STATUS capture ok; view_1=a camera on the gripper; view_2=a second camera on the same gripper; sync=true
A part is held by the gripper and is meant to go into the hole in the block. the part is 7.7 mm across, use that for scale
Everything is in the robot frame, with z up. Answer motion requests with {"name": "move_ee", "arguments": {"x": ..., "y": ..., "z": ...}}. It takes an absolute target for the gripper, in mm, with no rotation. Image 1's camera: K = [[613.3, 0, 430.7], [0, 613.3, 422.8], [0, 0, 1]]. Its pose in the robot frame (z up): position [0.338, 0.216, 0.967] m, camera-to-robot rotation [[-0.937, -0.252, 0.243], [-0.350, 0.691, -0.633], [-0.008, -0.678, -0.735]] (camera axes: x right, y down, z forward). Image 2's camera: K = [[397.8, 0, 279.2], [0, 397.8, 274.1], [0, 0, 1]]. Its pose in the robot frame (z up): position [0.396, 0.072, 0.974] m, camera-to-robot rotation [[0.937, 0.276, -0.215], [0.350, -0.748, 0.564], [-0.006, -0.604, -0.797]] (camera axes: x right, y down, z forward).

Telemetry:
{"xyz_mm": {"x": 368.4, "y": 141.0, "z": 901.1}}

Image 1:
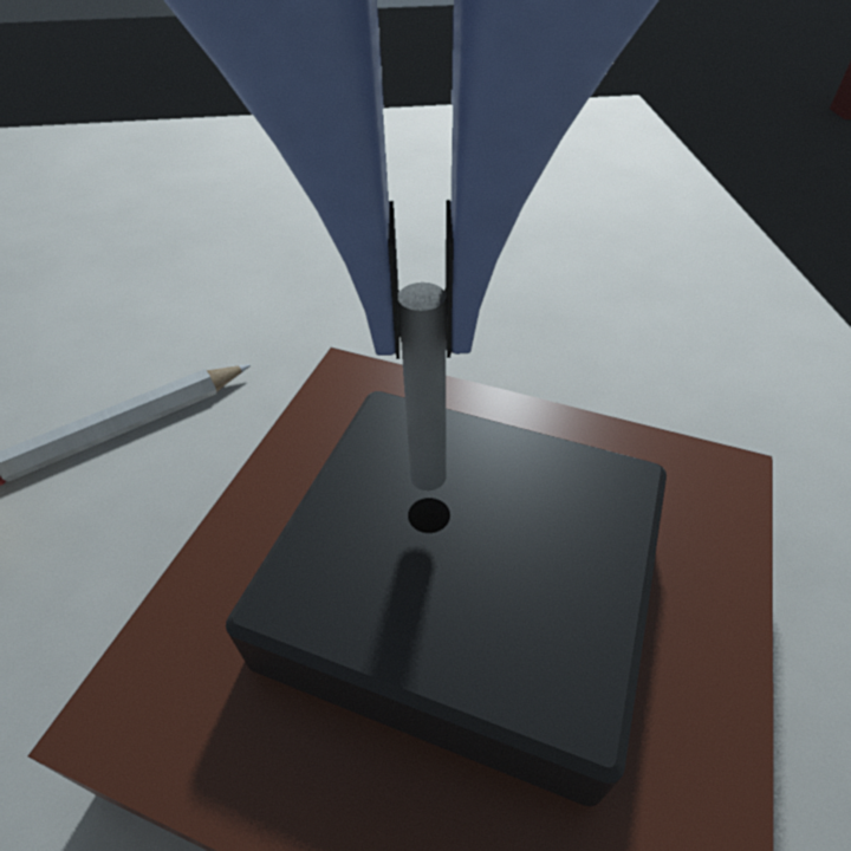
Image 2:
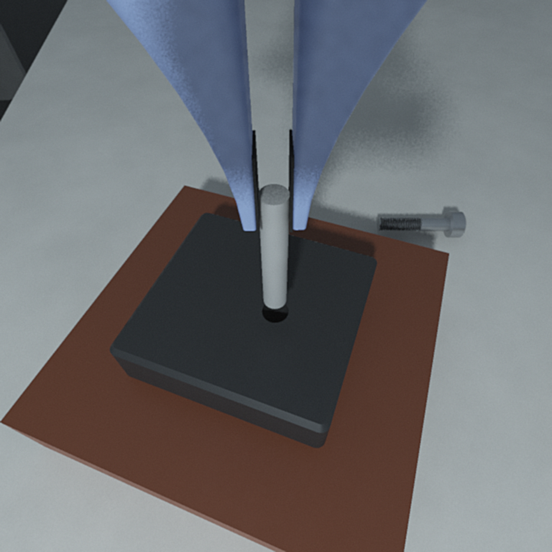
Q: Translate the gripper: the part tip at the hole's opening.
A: {"name": "move_ee", "arguments": {"x": 367.6, "y": 143.0, "z": 889.8}}
